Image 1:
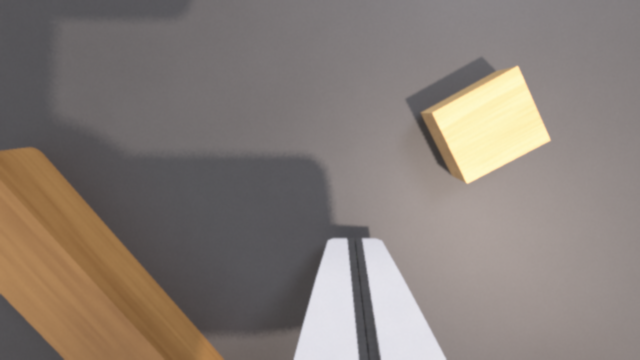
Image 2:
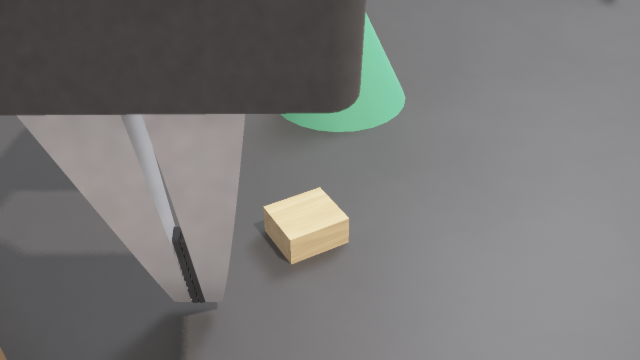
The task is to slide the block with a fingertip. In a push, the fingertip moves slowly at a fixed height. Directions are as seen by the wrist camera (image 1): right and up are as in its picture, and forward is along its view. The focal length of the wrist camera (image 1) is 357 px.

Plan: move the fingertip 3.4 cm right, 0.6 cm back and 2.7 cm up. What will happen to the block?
It slides, and turns counterclockwise by about 25° (seen from above).

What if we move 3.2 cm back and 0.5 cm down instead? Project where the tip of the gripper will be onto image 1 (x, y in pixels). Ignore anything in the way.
(366, 287)

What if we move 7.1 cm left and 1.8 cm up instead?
(140, 189)

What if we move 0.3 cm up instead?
(354, 234)
